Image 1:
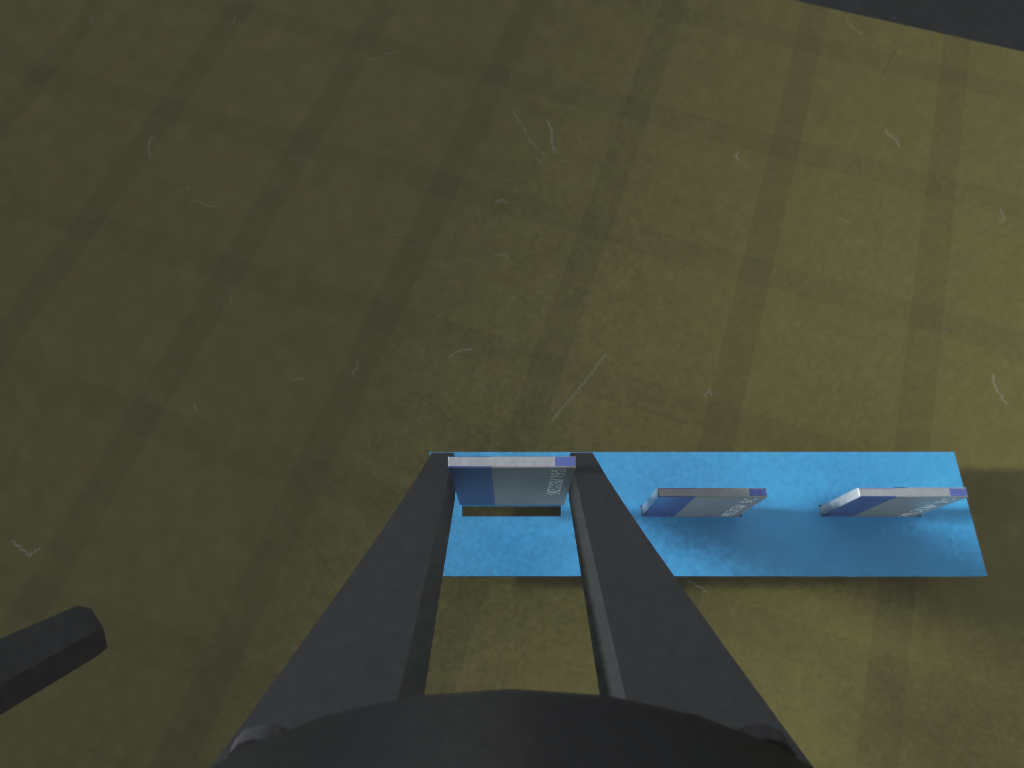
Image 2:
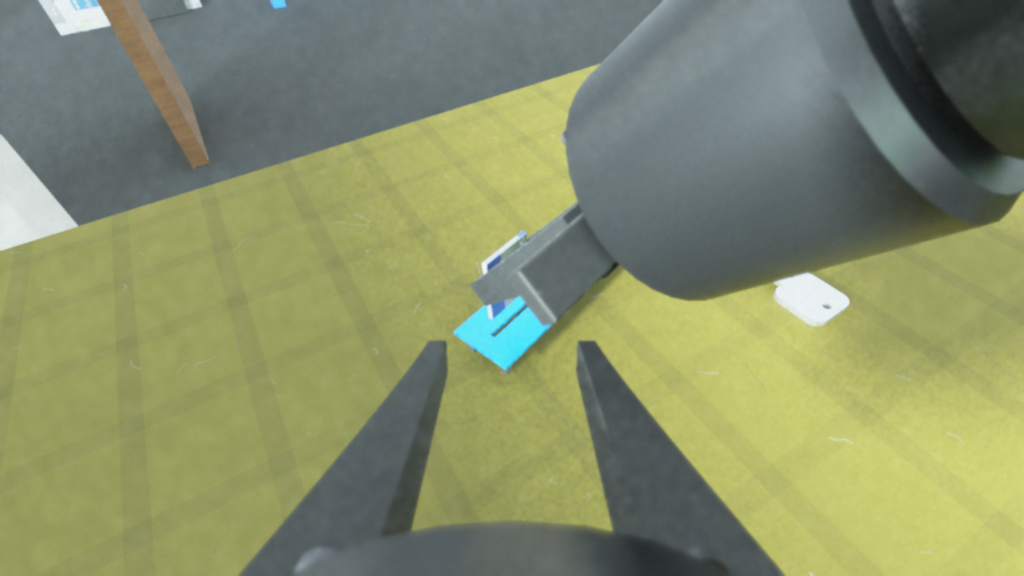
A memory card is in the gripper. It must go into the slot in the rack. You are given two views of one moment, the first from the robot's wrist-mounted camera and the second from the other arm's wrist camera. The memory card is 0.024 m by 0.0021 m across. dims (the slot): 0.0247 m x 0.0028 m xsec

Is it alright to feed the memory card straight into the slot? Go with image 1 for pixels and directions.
Yes. It's lined up and straight, so guide it straight in.

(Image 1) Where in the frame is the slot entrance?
(512, 510)

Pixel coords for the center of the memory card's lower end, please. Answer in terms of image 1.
(512, 500)

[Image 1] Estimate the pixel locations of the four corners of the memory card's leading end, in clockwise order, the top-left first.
(460, 495), (563, 495), (563, 504), (460, 504)

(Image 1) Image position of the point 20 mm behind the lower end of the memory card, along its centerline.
(512, 478)

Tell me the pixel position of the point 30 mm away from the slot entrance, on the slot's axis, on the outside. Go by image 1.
(511, 479)

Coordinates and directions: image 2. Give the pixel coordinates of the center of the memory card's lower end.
(509, 302)

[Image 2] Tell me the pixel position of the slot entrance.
(510, 319)

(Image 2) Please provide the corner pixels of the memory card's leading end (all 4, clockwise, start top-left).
(488, 318), (525, 286), (528, 288), (492, 320)

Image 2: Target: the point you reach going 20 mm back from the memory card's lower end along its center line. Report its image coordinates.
(506, 269)

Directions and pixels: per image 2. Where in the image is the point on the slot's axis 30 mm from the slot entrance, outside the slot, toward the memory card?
(507, 271)

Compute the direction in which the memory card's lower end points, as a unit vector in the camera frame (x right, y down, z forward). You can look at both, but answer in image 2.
[0.05, 0.70, 0.72]

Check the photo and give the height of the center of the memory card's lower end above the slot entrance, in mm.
11.1 mm

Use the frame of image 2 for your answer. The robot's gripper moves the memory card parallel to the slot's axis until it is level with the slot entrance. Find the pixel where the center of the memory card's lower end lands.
(510, 319)

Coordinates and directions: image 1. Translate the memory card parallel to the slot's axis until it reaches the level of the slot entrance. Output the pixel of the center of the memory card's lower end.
(512, 510)

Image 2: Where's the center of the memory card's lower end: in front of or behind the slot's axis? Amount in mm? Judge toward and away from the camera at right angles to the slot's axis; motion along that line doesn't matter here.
0.0 mm
